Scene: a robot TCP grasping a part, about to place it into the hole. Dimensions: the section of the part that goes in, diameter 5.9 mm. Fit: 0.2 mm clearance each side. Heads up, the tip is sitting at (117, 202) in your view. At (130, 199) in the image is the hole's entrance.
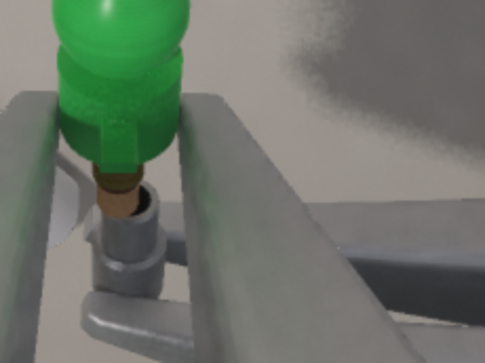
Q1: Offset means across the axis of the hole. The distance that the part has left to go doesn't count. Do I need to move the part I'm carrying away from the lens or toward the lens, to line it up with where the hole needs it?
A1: I need to move it away from the lens.
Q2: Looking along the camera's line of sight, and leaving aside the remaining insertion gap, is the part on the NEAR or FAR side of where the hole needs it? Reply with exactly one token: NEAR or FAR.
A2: NEAR
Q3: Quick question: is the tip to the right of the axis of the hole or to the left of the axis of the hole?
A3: left
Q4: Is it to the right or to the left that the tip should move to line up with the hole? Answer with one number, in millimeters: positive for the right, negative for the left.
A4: 1.8
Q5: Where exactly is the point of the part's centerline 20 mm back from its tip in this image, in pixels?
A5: (119, 112)
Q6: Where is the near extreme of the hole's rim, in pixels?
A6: (130, 216)
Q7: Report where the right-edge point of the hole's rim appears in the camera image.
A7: (151, 199)
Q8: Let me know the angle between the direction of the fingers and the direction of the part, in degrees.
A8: 65.0°
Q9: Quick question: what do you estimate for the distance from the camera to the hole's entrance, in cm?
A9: 16.3 cm
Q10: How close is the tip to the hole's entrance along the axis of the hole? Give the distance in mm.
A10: 2.8 mm
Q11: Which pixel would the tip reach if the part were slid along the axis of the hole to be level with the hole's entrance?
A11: (117, 213)
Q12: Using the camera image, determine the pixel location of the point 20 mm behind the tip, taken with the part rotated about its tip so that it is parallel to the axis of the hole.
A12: (119, 112)
